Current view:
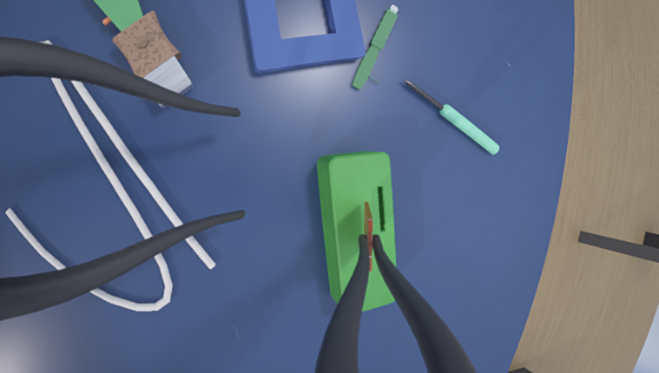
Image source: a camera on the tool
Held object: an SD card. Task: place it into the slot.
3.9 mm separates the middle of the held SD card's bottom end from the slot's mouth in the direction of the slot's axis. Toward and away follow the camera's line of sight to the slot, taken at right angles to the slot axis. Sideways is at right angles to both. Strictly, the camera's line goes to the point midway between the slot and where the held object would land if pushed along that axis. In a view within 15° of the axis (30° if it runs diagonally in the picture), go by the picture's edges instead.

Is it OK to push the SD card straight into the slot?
No. Tilt the SD card's tail end 12.6° toward the top of the picture and 17.2° away from the viewer, pivoting on its leading end. Roll it 4.6° anticlockwise, as seen from its tail end. Move the SD card 10.5 mm toward the top of the picture and 7.1 mm away from the viewer. Then guide it straight in.

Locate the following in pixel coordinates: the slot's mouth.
(381, 209)

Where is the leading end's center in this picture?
(365, 224)

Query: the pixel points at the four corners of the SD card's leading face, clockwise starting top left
(364, 201), (368, 201), (367, 246), (363, 246)

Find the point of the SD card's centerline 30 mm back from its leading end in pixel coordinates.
(369, 244)

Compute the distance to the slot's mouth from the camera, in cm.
18.2 cm

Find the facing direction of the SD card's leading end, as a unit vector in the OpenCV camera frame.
[-0.02, -0.16, 0.99]

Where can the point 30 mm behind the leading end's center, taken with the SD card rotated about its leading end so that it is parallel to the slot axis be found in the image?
(393, 238)

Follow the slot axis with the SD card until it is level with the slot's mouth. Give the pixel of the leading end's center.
(362, 222)
